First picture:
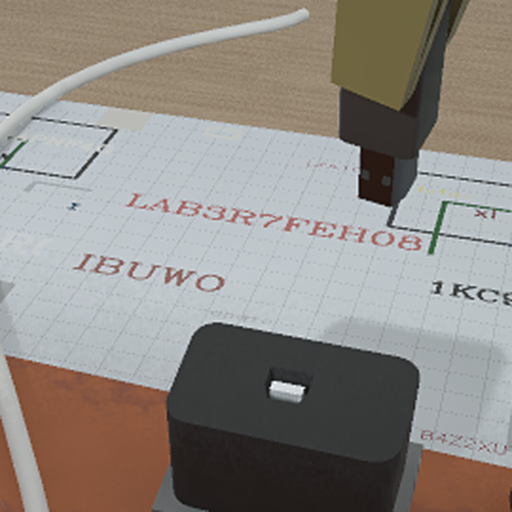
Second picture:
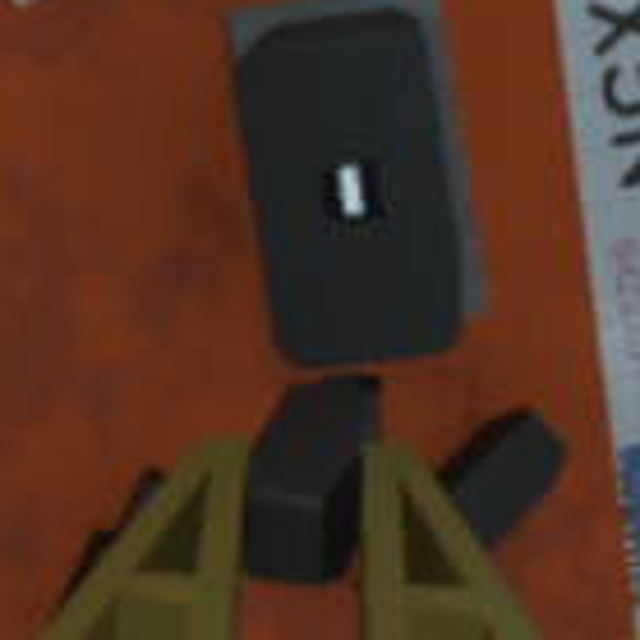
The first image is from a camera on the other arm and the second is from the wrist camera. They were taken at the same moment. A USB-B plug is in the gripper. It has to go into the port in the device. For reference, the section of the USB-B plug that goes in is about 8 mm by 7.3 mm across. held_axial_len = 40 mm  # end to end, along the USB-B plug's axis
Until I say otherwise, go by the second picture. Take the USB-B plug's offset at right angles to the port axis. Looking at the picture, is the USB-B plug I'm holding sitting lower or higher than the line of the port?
lower

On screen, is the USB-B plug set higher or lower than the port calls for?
lower

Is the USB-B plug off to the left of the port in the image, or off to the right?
It's off to the right.

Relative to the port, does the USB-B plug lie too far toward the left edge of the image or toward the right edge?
It lies too far toward the right edge.

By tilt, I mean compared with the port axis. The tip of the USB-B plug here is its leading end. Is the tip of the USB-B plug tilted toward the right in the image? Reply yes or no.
yes

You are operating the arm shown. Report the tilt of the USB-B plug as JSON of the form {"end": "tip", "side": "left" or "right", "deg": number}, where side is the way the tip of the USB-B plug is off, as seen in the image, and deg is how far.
{"end": "tip", "side": "right", "deg": 5}

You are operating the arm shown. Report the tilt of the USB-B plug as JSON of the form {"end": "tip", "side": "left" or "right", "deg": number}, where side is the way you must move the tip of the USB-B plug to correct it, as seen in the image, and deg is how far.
{"end": "tip", "side": "left", "deg": 5}

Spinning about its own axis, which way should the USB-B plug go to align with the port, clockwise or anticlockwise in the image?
It should go anticlockwise.
